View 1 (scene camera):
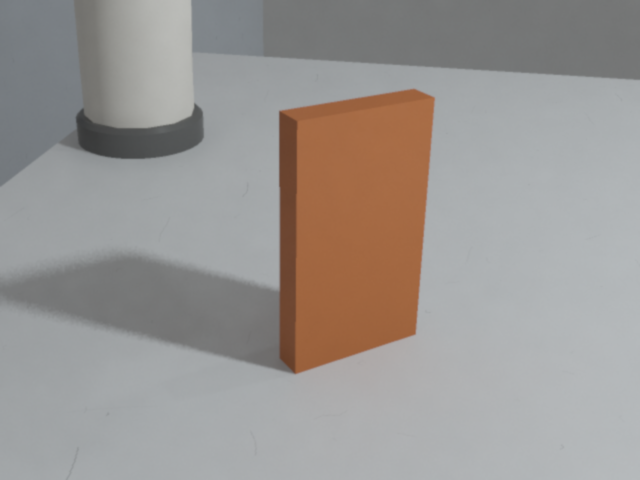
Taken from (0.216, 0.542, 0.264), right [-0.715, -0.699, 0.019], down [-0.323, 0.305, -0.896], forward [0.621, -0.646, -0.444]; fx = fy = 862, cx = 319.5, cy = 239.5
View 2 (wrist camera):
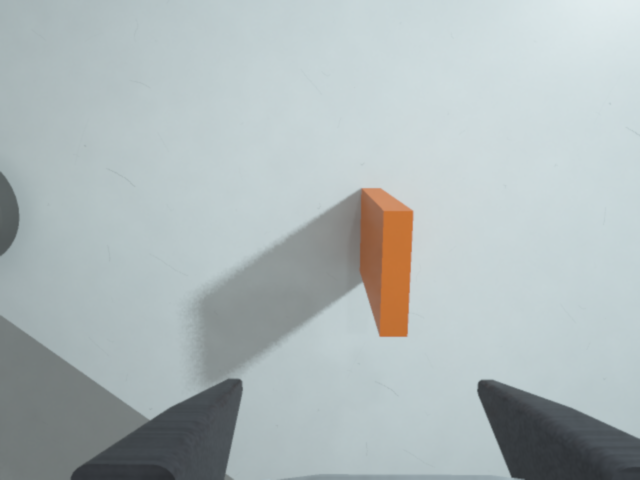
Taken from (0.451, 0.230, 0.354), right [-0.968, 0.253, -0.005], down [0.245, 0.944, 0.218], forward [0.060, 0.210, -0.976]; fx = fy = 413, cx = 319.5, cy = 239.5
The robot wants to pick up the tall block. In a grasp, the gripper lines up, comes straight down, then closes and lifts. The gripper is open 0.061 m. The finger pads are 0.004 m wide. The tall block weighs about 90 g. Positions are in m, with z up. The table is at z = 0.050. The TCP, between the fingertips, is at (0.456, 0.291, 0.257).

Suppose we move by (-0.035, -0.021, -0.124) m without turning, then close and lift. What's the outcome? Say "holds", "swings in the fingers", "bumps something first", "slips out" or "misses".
holds

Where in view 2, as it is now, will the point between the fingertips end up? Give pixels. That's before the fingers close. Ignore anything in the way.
(393, 208)

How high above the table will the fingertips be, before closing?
0.083 m
